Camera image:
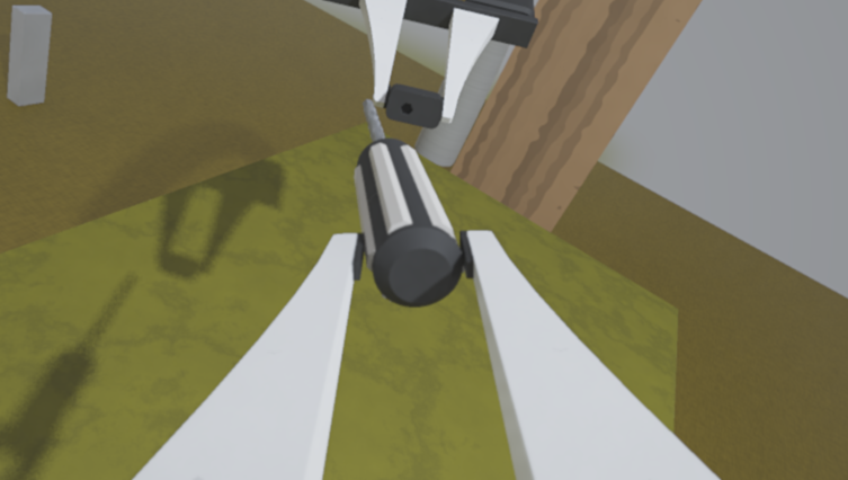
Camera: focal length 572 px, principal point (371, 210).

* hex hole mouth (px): (406, 109)
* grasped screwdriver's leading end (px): (367, 104)
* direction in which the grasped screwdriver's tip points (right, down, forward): [-0.08, -0.40, 0.91]
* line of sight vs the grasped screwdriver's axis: 14°
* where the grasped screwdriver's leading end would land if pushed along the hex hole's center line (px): (370, 96)
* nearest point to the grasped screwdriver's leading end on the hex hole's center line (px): (406, 117)
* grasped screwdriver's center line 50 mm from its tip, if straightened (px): (359, 132)
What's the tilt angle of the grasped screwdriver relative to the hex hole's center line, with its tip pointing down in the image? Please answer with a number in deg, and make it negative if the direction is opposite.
-2
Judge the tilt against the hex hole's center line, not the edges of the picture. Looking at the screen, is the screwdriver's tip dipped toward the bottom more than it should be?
No
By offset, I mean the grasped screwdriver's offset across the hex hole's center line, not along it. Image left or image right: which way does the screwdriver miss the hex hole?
Image left
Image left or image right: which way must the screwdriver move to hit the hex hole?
Image right
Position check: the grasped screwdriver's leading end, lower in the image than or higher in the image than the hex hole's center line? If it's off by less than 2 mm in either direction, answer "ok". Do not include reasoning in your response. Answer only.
higher
